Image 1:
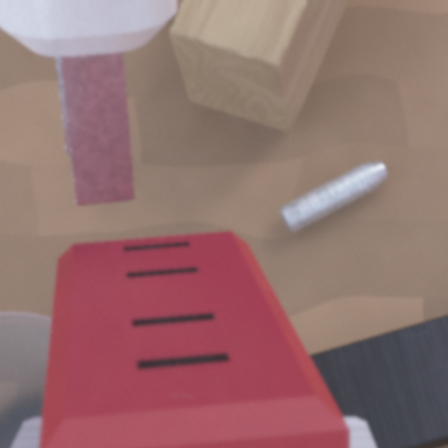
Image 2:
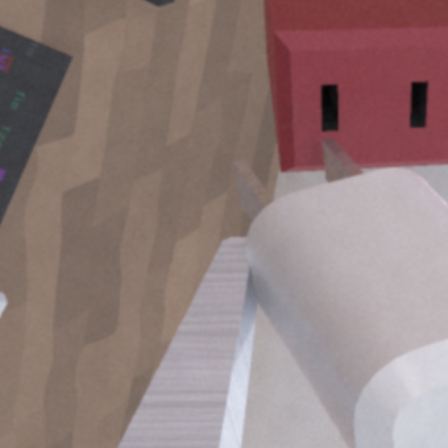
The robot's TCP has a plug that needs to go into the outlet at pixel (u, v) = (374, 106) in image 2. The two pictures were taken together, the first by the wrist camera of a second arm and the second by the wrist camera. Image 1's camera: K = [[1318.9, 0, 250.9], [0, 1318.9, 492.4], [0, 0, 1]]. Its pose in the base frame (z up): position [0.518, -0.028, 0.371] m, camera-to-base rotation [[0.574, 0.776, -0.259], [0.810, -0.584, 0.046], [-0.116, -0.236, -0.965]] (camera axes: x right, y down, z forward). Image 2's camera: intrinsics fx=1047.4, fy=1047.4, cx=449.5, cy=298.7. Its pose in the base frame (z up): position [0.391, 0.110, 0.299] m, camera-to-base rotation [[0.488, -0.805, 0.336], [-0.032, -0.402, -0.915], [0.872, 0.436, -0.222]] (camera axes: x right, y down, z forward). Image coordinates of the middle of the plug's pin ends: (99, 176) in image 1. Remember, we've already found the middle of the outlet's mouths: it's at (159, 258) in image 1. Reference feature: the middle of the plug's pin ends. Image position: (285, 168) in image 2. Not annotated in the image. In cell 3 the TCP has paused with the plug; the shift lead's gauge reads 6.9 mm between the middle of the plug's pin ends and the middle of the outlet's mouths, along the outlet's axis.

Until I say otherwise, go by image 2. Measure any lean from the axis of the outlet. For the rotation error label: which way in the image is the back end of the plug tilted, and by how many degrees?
Right, 17°
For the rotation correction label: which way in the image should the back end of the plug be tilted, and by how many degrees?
Left, 17°
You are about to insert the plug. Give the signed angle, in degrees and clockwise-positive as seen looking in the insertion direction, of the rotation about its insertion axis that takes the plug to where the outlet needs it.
+4°
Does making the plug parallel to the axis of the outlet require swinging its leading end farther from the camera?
yes
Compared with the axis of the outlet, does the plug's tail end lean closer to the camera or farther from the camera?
farther
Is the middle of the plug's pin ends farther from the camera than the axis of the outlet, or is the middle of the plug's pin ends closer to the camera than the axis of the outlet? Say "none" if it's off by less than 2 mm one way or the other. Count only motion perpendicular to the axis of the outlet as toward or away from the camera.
farther
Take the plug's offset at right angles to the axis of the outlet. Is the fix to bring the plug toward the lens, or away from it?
Toward the lens, 3 mm.
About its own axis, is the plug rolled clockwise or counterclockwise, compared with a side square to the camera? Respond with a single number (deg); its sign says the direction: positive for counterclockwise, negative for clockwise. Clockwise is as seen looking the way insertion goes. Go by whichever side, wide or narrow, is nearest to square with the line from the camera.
-27
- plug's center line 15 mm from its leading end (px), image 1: (86, 43)
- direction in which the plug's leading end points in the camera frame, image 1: [0.02, 0.77, 0.63]
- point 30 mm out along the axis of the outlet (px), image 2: (407, 218)
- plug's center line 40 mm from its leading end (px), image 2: (412, 332)
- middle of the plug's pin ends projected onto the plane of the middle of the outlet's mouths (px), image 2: (282, 144)
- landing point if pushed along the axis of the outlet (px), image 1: (105, 237)
